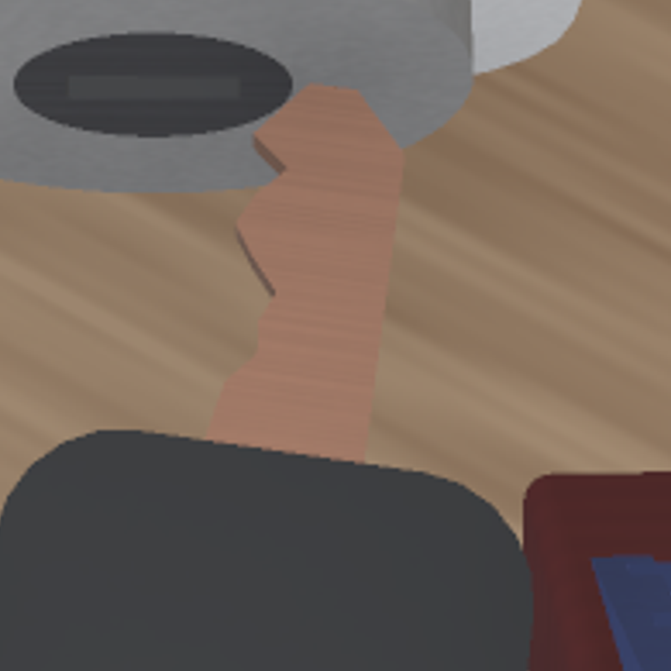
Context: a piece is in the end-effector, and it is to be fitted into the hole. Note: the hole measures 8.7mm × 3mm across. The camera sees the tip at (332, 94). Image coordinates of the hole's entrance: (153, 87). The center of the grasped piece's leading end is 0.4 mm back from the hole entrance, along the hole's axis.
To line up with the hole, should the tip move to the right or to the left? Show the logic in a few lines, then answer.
Tip at (332, 94), hole at (153, 87)
Gap along the axis ≈ 0.4 mm
Pushed straight in, it lands at (332, 87)
Its miss has a component of 179.3 px to the right
Scale that way ≈ 20.12 px/mm
Offset = 179.3 / 20.12 = 8.9 mm
=> left

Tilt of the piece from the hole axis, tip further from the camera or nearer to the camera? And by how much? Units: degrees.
nearer, 1°

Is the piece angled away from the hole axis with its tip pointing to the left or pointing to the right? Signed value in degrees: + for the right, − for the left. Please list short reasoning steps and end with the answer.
Tip at (332, 94)
20 mm back along its center line: (275, 491)
If it were straight, that would be at (343, 493)
The difference has a component of 68.0 px to the left
At about 21.4 px/mm, that's 68.0 / 21.4 = 3.2 mm
Its tail end leans asin(3.2 / 20) = 9° that way, so its tip points to the right
=> 9

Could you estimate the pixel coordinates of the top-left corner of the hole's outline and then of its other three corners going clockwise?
(64, 75), (241, 76), (239, 98), (66, 97)

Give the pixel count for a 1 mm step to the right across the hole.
20.1

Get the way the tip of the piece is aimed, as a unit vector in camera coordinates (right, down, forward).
[0.15, -0.92, 0.37]
